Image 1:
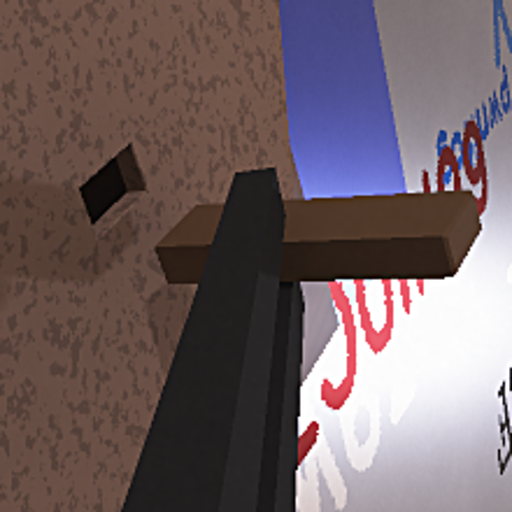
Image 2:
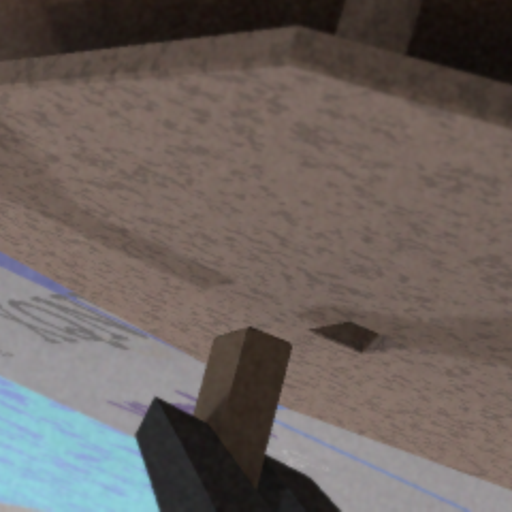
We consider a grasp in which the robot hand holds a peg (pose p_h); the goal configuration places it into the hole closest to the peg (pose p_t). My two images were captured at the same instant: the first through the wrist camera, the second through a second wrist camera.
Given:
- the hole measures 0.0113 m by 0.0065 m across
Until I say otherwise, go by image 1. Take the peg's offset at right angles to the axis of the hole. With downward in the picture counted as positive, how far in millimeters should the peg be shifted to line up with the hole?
-6.7 mm
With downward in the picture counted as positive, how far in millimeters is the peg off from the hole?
+6.7 mm
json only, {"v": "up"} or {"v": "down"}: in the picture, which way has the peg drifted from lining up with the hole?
{"v": "down"}
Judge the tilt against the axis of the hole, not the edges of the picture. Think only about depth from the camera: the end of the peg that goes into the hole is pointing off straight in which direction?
Away from the camera
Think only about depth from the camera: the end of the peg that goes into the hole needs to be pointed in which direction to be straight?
Toward the camera
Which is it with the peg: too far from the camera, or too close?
Too far from the camera, 7.6 mm.
